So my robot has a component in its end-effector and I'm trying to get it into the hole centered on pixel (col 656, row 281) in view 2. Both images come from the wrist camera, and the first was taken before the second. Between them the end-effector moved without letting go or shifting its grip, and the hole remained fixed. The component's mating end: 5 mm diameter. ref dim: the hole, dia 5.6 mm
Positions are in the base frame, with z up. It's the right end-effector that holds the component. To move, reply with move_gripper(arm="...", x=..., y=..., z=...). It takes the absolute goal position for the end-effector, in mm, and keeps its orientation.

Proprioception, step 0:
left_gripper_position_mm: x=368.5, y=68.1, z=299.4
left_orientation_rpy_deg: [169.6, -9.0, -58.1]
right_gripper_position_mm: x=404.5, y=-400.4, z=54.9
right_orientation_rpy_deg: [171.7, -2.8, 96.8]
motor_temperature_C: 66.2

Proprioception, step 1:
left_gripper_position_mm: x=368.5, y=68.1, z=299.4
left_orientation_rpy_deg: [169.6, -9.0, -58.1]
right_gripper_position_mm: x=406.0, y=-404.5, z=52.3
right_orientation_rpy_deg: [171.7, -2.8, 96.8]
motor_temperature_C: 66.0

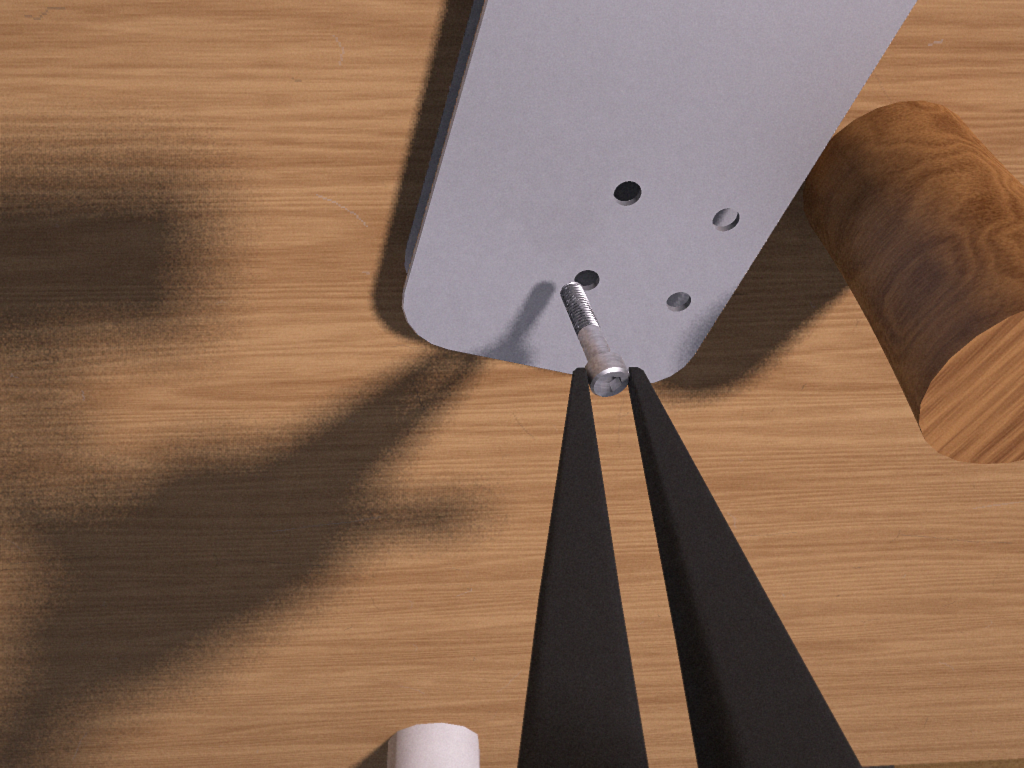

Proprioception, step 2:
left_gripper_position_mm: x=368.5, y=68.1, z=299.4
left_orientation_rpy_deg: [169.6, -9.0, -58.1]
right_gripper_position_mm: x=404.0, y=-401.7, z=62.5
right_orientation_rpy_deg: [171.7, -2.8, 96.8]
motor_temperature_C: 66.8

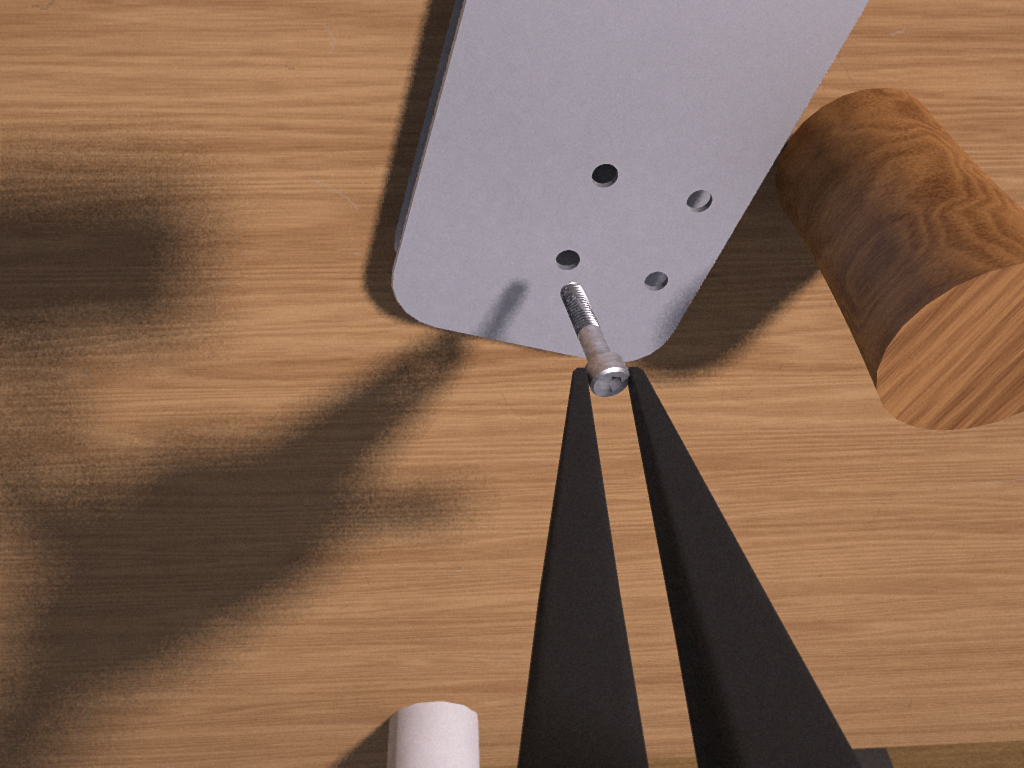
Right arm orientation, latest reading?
[171.7, -2.8, 96.8]
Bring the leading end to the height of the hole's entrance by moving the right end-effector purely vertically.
move_gripper(arm="right", x=404.0, y=-401.7, z=43.3)
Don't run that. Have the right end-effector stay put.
move_gripper(arm="right", x=404.0, y=-401.7, z=62.5)
